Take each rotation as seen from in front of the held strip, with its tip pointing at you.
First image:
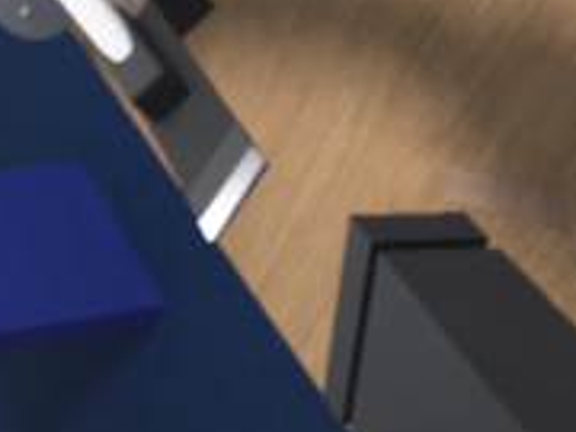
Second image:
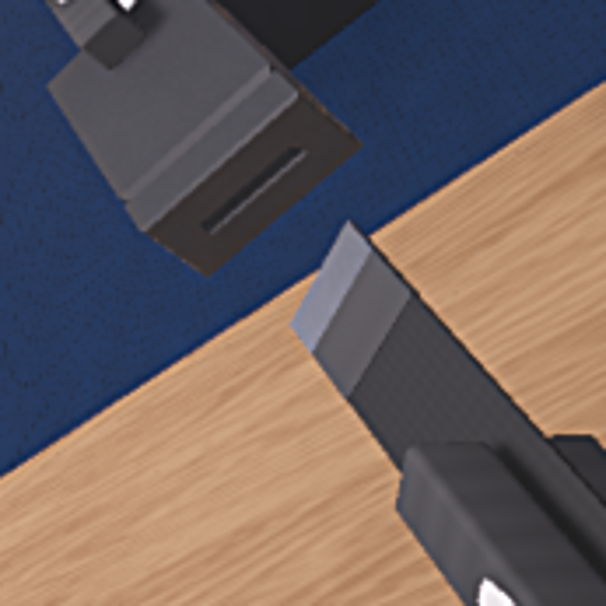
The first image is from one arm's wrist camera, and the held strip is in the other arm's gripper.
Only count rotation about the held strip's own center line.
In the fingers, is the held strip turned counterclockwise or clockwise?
Counterclockwise
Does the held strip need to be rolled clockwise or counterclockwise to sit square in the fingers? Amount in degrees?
Clockwise, 17 degrees
